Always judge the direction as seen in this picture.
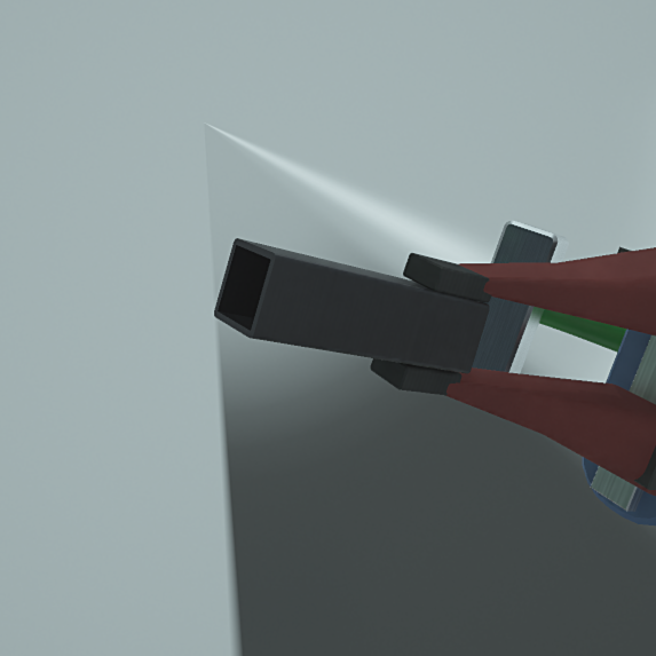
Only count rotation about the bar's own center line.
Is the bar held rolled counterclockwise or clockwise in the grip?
Counterclockwise
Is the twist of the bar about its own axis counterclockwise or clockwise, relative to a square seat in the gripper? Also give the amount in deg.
Counterclockwise, 5 deg
